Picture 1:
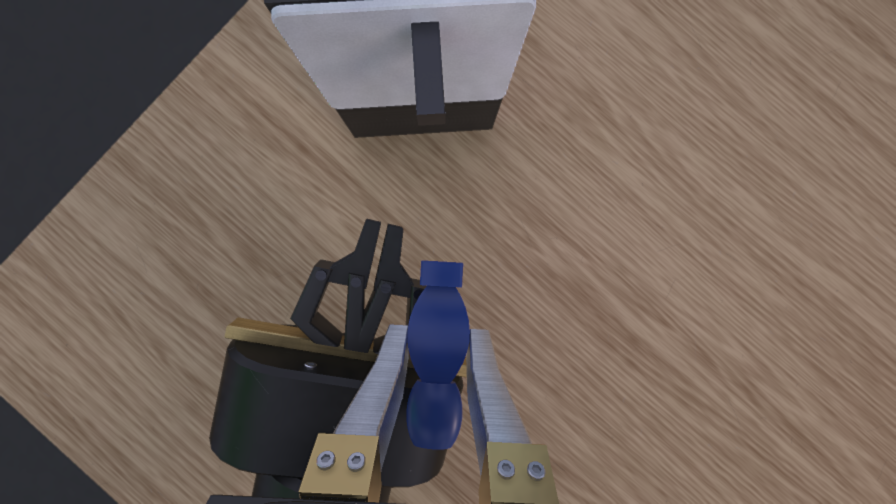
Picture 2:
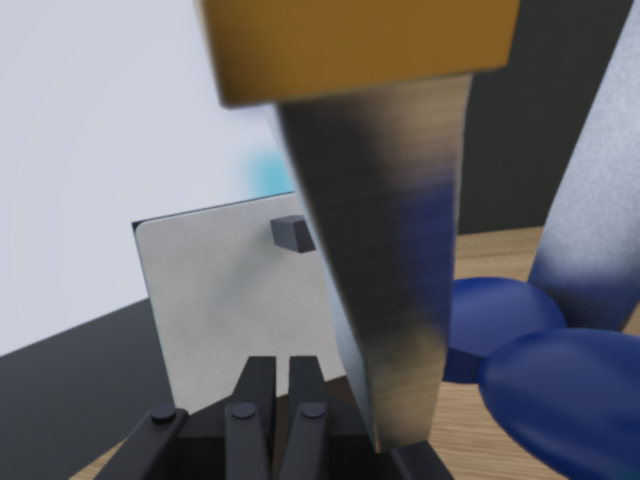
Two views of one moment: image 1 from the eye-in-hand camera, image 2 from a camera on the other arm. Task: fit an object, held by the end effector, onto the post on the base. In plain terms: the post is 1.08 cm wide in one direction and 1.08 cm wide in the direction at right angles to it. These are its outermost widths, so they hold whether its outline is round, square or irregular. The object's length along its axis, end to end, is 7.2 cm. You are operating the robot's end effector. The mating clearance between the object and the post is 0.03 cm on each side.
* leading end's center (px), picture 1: (443, 262)
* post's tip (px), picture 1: (431, 119)
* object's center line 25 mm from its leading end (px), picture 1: (439, 324)
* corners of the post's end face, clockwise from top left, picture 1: (416, 114), (445, 113), (445, 124), (418, 125)
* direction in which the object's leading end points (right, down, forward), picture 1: [0.06, -1.00, 0.06]
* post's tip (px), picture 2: (311, 234)
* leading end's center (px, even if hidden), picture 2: (396, 289)
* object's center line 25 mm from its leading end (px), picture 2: (448, 316)
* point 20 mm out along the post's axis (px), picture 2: (331, 238)
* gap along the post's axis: 55 mm
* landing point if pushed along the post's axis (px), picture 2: (319, 262)
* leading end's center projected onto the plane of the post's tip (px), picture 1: (434, 128)

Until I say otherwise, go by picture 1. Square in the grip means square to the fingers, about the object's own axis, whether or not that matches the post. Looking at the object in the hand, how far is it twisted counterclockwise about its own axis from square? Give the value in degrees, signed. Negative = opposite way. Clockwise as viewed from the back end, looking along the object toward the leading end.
2

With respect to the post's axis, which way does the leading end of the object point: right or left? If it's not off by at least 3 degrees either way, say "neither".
right

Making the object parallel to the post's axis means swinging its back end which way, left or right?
right

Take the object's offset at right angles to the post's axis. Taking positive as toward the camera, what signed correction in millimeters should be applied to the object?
+10 mm

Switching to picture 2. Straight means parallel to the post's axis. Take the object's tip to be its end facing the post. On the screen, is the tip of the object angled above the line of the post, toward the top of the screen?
Yes

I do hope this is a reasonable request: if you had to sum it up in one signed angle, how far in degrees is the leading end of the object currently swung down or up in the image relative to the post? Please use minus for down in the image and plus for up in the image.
+3°
